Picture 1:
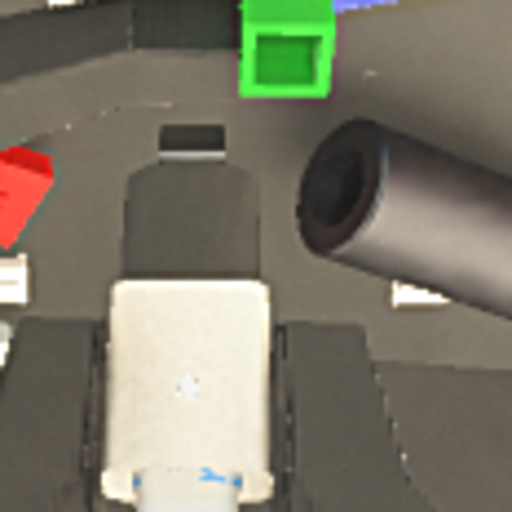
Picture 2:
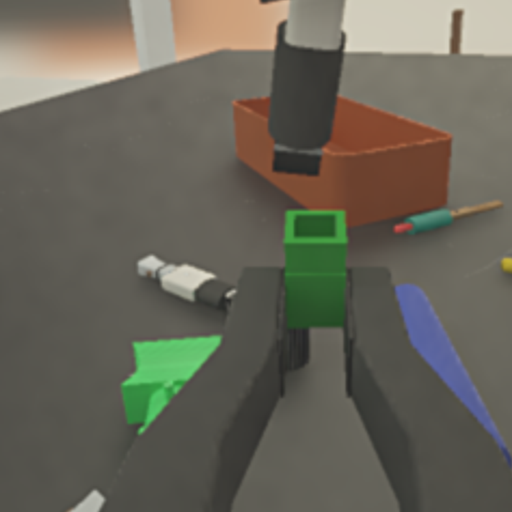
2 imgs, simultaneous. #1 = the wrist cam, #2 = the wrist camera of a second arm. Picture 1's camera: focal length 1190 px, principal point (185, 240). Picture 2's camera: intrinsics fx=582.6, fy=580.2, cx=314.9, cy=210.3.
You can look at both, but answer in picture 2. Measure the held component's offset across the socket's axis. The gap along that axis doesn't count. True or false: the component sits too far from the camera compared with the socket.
False
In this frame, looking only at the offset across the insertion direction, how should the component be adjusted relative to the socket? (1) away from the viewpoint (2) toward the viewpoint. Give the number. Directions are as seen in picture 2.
1
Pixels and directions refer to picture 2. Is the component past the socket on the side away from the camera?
No
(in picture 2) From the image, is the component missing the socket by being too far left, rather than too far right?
Yes
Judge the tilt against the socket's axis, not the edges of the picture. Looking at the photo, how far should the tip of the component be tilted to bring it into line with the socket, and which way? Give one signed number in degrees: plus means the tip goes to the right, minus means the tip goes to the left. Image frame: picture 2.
7°
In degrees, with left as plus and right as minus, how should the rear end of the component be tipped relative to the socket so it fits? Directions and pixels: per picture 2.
+7°
